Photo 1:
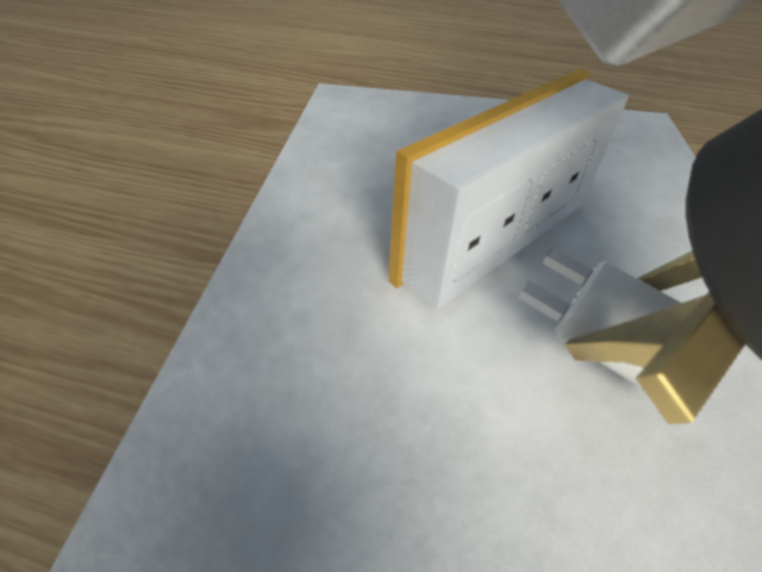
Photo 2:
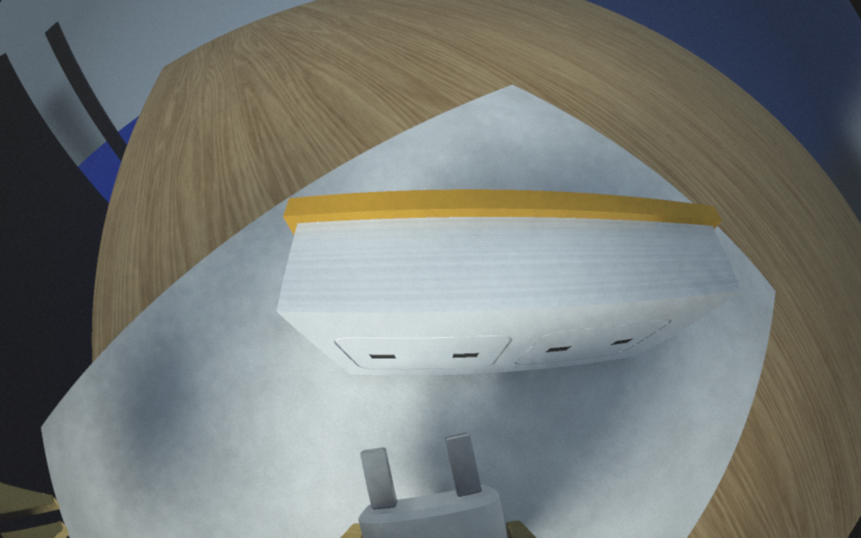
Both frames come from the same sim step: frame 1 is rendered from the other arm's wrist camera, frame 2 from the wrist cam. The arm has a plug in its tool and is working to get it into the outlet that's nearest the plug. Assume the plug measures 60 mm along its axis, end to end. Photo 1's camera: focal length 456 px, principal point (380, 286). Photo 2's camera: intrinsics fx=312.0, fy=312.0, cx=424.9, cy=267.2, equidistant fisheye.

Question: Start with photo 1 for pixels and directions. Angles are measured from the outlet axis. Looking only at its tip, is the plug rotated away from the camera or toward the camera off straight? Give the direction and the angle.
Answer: Toward the camera, 12°

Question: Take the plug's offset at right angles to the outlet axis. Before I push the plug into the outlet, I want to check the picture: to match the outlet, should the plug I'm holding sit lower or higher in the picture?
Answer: higher
